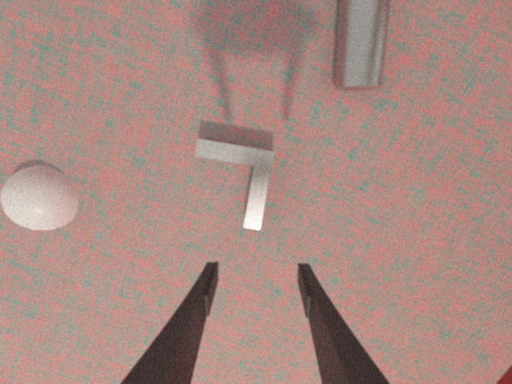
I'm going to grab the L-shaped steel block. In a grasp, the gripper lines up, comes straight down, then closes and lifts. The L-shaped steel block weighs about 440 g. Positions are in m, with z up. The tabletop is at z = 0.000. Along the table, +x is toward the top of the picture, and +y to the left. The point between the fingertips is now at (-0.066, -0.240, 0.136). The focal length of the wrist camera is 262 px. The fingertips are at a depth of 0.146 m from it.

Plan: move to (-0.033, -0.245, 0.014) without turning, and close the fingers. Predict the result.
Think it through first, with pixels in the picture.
Open fingertips: (241, 173) and (286, 173)
Their height above the table: 0.014 m
Way in: clear.
The fingers overlap it by 0.012 m from their tips.
Width at the pads: 0.017 m
Once gripped, the pads press on it head-on.
Weight: about 440 g
Center of mass: (245, 172), 0.015 m horizontally from the middle of where it's gripped
The pads can hold that.
Answer: It's held firmly, and lifts cleanly.
